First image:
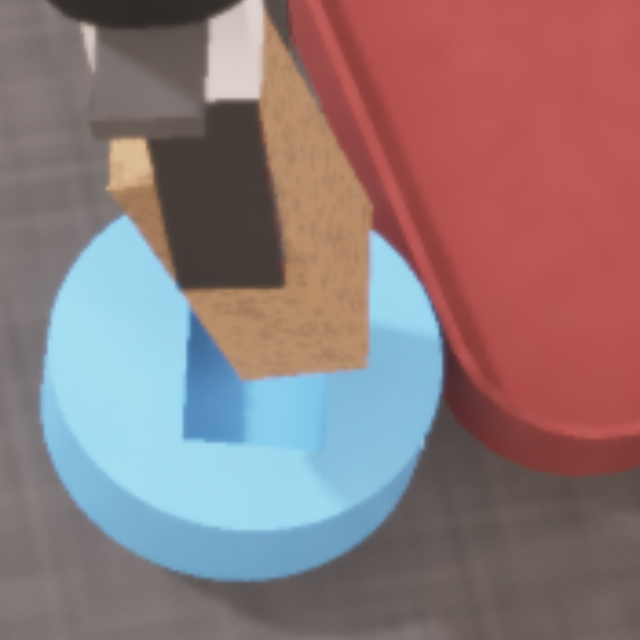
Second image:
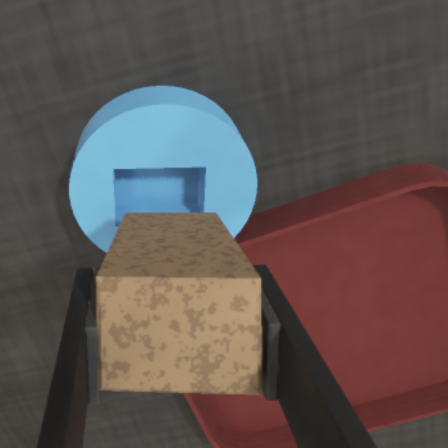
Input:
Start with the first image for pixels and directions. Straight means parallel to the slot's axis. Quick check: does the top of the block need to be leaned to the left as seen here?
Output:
No.
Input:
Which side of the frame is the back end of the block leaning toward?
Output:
Left
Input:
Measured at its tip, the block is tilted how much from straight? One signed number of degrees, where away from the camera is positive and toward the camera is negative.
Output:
+8°
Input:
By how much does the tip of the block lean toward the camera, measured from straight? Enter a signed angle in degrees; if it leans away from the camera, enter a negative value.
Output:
-8°
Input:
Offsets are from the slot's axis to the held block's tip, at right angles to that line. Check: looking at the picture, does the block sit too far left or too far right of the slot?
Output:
Too far right
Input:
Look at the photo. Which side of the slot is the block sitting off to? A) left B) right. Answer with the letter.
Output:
B
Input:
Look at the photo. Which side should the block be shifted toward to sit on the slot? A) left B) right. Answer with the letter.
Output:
A
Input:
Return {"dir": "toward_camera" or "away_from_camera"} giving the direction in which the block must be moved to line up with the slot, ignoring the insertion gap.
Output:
{"dir": "toward_camera"}
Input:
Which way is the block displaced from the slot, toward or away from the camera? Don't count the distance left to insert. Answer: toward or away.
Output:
away
